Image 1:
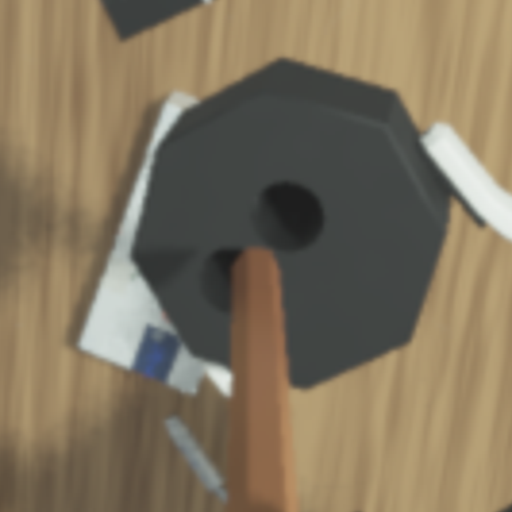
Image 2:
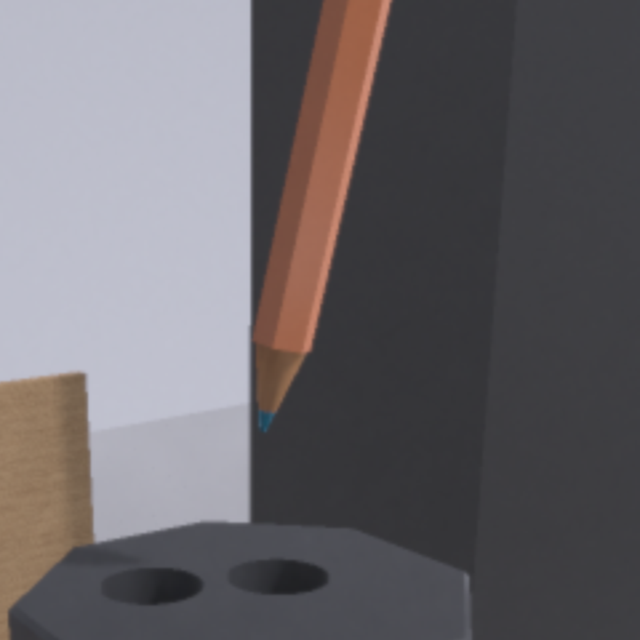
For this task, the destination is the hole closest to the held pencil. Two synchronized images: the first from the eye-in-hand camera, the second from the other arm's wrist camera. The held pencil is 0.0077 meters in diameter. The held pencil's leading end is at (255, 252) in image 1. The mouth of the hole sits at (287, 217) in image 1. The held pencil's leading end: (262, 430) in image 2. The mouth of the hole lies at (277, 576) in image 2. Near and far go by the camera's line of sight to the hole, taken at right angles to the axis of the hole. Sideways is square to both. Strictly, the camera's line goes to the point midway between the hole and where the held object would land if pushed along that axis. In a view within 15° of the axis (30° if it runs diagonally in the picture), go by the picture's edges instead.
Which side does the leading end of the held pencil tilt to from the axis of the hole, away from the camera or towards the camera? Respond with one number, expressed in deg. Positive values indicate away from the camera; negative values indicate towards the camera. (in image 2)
0
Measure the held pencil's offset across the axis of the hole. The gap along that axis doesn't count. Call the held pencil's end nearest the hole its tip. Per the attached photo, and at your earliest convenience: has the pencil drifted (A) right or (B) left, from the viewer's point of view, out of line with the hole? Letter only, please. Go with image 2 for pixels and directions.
B
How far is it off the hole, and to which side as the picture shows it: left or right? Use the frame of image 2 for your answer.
2 mm to the left
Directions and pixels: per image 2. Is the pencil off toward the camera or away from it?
away
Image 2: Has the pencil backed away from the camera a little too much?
Yes
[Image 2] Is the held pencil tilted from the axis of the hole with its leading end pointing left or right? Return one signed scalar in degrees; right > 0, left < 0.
-12
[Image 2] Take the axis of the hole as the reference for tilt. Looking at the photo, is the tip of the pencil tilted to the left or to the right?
To the left.
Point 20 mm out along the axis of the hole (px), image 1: (272, 254)
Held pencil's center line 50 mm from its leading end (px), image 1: (257, 332)
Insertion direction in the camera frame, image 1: [0.15, -0.39, 0.91]
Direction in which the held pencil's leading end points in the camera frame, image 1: [-0.01, -0.27, 0.96]
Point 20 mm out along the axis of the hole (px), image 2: (279, 430)
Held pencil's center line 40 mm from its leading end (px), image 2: (334, 104)
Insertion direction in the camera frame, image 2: [0.02, 0.94, 0.33]
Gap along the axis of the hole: 20 mm
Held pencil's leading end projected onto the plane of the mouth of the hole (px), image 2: (261, 571)
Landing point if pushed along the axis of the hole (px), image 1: (271, 215)
